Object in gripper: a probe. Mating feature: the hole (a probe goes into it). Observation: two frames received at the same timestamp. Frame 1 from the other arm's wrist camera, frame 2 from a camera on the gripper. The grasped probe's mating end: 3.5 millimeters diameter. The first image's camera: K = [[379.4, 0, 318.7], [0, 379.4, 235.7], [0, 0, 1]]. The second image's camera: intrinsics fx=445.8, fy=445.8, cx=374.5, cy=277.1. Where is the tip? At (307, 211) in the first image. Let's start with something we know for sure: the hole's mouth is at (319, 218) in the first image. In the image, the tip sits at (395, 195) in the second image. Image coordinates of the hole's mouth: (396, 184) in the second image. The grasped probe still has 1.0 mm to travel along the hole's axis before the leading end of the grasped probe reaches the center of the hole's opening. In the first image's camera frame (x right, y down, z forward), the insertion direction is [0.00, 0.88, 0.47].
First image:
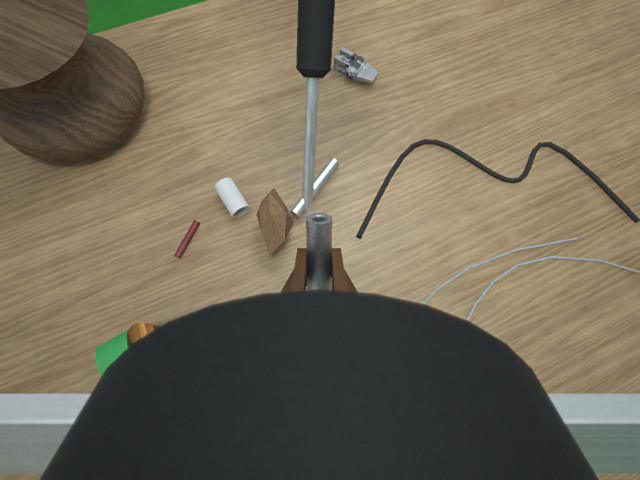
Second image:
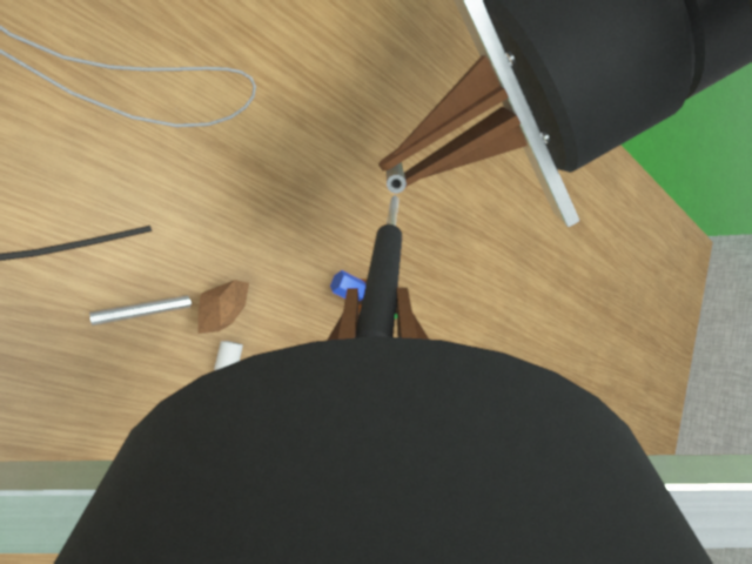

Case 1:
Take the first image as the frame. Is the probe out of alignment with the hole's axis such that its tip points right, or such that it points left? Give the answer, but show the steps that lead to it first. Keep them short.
Tip at (307, 211)
50 mm back along its center line: (315, 24)
If it were straight, that would be at (304, 23)
The difference has a component of 10.8 px right
At about 4.05 px/mm, that's 10.8 / 4.05 = 2.7 mm
Its tail end leans asin(2.7 / 50) = 3° that way, so its tip points left
So: left
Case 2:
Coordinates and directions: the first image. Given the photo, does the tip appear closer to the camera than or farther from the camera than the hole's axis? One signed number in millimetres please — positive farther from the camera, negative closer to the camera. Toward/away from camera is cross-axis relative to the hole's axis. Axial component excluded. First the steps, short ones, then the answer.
The first image: tip at (307, 211), hole at (319, 218)
The second image: tip at (395, 195), hole at (396, 184)
Let g be the gap along the axis, d the offset away from the first image's camera, and s the offset to the right in the first image
s ≈ -3.6 mm
In the first image it looks 2.0 mm out along the axis: 0.9 g + 0.43 d + 0.01 s = 2.0
In the second image it looks -0.9 mm across the axis (right is positive): -0.9 d - 0.43 s = -0.9
Solving: g = 1.0 mm, d = 2.7 mm
So: 2.7
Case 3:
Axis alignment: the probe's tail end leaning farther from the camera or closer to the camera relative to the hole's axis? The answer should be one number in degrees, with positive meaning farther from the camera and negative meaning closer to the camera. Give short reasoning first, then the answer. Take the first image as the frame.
If it were straight, the probe would be seen about 65° from end-on
It's seen about 70° from end-on
Its tail end leans 70 - 65 = 5° farther from the camera, so its tip points closer to the camera
So: 5
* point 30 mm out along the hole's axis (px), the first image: (319, 115)
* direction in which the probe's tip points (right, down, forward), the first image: [-0.05, 0.91, 0.40]
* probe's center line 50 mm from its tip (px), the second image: (387, 249)
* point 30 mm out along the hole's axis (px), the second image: (399, 212)
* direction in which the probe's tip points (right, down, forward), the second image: [0.09, -0.51, 0.86]
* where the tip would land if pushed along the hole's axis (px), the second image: (395, 194)
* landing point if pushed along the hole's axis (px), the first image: (307, 214)
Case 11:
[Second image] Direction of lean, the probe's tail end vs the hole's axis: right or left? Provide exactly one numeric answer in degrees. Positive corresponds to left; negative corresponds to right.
5
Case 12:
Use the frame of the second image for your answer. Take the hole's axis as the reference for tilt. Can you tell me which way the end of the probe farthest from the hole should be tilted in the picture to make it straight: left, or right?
Right
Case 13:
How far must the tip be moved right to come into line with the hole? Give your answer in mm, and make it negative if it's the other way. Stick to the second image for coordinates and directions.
0.9
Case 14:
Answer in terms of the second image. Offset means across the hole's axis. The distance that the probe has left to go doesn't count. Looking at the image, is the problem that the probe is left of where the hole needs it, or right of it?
It's left of it.
